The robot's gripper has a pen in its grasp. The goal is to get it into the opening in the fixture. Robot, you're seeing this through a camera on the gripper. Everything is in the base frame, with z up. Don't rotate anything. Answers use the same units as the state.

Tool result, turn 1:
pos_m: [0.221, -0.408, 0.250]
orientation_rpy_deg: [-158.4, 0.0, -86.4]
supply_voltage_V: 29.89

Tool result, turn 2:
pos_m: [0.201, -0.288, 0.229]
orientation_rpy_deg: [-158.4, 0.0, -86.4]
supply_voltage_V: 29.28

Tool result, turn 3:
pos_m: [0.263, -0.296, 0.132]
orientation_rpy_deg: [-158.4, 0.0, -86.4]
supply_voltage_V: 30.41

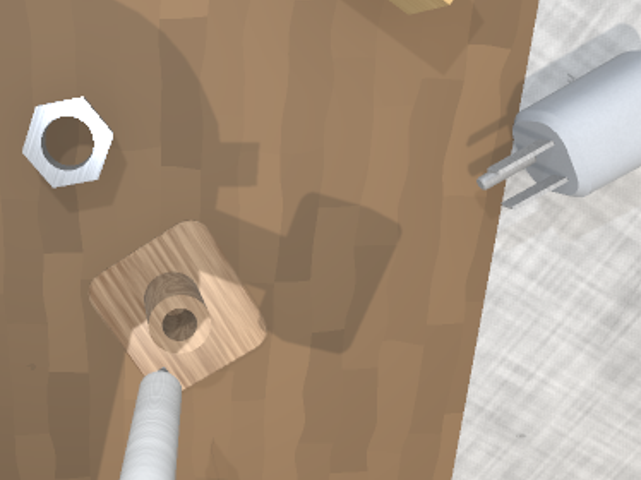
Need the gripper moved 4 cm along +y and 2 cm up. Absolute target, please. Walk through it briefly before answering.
Now at [0.263, -0.296, 0.132]
Move by [0.000, 0.040, 0.020]
x: 0.263 + 0.000 = 0.263
y: -0.296 + 0.040 = -0.256
z: 0.132 + 0.020 = 0.152
Answer: [0.263, -0.256, 0.152]
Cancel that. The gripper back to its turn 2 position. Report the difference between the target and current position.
[-0.062, 0.008, 0.097]
